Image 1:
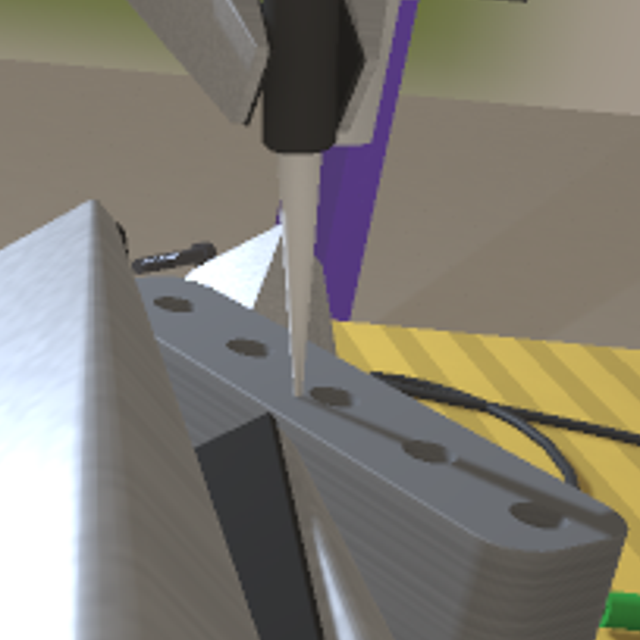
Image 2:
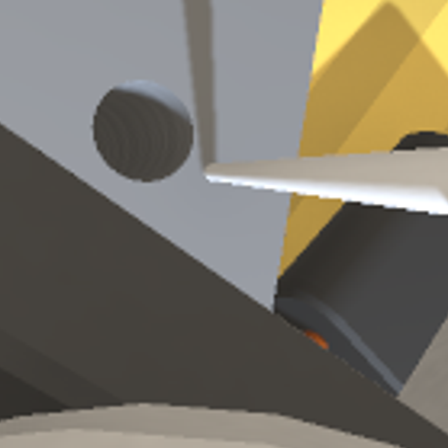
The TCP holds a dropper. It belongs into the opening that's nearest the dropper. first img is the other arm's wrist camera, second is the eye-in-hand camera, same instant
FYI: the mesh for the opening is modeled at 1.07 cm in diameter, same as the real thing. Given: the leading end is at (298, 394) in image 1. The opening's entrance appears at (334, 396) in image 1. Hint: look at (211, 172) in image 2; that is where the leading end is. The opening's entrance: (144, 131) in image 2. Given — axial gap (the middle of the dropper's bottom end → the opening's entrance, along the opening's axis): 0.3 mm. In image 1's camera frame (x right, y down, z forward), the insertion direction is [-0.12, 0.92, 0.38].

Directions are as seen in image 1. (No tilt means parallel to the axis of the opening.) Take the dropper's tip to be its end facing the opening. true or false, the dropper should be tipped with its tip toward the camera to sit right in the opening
true
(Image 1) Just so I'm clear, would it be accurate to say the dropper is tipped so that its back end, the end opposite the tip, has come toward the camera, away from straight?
Yes
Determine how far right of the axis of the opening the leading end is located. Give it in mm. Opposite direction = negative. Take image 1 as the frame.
-7.3
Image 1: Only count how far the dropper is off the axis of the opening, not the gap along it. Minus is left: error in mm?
-7.3 mm
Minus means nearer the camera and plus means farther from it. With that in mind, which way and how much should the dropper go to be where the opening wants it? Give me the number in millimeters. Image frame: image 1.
+3.7 mm
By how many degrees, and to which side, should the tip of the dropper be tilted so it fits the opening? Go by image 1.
10° to the left
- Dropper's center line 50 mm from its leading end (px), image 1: (299, 161)
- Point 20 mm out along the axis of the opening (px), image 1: (353, 307)
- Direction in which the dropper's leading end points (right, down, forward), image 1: [0.06, 0.91, 0.40]
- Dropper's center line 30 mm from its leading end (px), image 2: (415, 179)
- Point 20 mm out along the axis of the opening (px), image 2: (247, 106)
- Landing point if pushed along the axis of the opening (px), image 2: (209, 172)
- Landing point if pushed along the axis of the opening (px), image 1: (297, 396)
